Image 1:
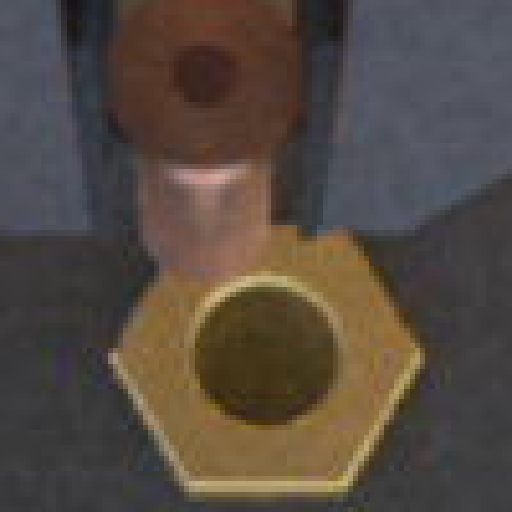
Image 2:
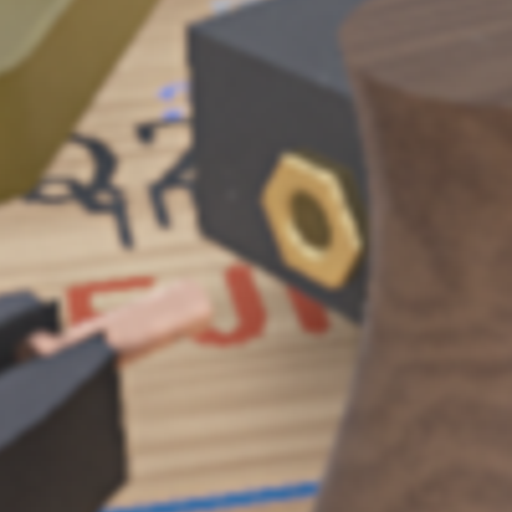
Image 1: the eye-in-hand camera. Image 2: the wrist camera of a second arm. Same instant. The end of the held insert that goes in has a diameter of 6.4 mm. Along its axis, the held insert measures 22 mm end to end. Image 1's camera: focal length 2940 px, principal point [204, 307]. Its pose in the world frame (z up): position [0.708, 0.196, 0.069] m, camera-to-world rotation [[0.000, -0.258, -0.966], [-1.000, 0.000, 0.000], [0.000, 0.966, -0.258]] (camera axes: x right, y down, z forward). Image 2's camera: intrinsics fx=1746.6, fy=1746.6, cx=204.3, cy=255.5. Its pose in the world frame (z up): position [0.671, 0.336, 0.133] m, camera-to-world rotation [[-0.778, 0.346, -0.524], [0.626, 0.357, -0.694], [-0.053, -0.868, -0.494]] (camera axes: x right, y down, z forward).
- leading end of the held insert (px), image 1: [204, 222]
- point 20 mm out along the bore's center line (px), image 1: [273, 256]
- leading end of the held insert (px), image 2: [194, 304]
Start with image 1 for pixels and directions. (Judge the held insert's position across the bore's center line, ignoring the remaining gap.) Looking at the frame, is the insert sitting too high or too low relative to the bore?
Too high
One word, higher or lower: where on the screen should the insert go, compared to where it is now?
lower
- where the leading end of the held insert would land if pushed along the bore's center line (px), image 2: [326, 243]
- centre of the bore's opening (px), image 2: [307, 223]
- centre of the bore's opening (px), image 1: [265, 353]
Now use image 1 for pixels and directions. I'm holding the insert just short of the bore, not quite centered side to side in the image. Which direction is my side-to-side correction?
Rightward.
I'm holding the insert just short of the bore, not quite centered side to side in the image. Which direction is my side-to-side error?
Leftward.
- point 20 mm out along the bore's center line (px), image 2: [181, 279]
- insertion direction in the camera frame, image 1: [0.00, 0.26, 0.97]
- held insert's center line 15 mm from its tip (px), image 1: [204, 127]
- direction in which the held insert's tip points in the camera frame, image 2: [0.78, -0.35, 0.52]
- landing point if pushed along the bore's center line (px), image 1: [204, 327]
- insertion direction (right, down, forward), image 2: [0.78, -0.35, 0.52]
